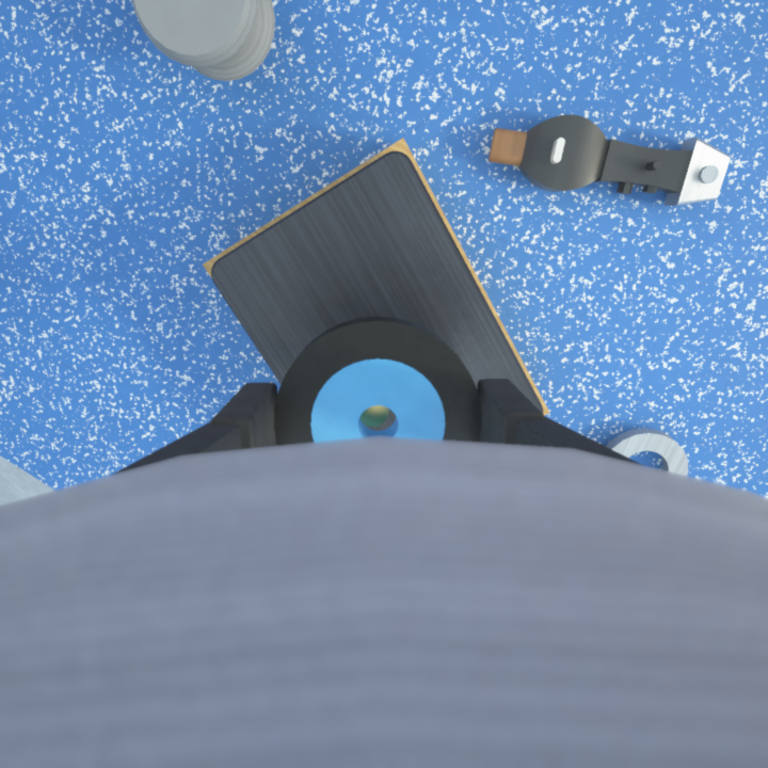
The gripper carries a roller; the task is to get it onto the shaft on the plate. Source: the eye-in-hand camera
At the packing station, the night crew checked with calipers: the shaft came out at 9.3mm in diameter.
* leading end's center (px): [378, 413]
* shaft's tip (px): [371, 410]
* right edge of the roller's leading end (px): [474, 413]
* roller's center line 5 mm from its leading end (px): [378, 419]
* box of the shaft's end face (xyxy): [354, 394, 388, 426]
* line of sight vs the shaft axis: 17.3°
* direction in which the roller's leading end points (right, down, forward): [-0.02, -0.25, 0.97]
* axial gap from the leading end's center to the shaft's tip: 4.0 mm
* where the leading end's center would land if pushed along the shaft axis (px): [377, 408]
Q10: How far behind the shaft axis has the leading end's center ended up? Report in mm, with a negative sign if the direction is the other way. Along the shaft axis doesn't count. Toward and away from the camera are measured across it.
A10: -0.6
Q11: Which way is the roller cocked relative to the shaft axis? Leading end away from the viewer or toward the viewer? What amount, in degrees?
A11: 0.0°
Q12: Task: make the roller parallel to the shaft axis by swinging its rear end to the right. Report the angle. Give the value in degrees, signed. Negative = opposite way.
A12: 0.0
